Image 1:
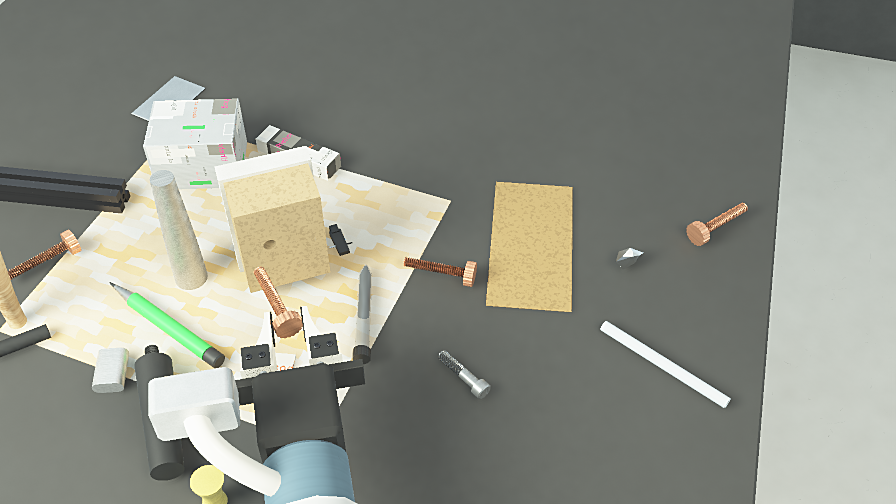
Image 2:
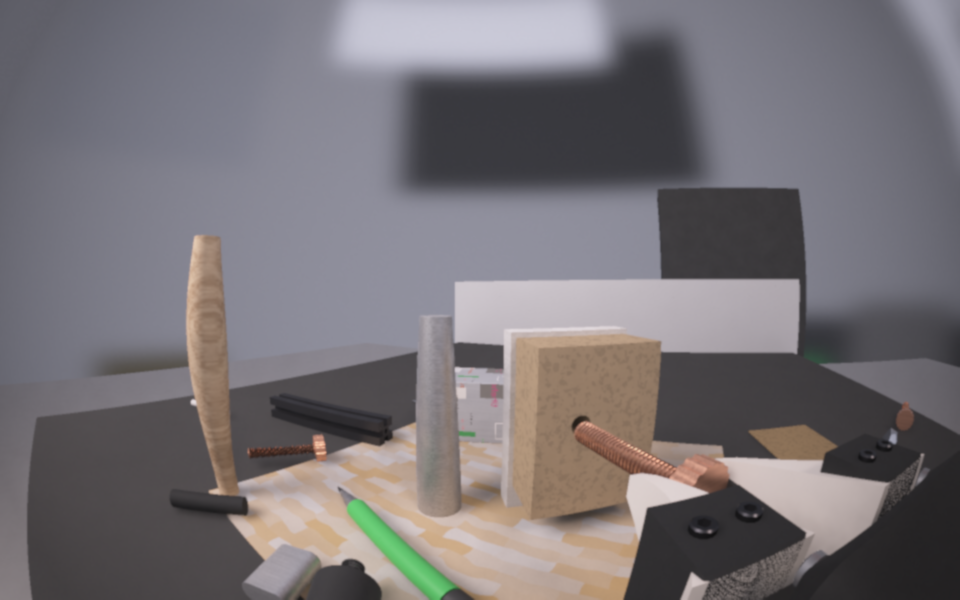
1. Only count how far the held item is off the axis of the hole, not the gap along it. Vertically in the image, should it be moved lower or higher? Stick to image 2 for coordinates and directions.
Lower
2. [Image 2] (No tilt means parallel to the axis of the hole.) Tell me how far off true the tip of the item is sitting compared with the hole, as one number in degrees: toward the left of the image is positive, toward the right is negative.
9°
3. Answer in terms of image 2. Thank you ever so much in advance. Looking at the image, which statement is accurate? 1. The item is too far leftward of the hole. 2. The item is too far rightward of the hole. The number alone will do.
1
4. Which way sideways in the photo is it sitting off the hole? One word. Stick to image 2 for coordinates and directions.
left
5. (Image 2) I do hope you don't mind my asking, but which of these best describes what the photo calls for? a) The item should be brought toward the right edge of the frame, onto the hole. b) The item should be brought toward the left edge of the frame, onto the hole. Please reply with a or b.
a
